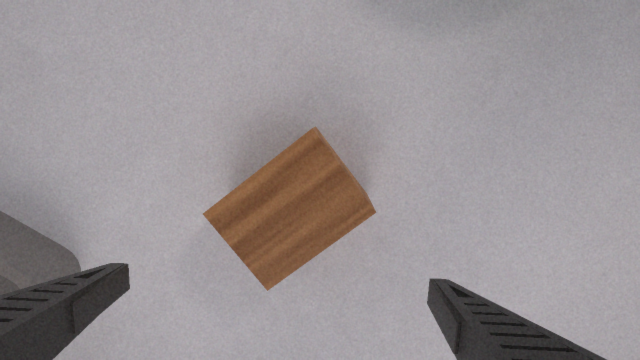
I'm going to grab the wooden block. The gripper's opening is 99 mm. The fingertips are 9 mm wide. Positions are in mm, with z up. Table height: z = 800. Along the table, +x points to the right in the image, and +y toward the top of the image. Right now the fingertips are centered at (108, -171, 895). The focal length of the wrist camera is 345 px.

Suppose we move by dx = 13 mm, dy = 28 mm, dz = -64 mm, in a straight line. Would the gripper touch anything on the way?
No
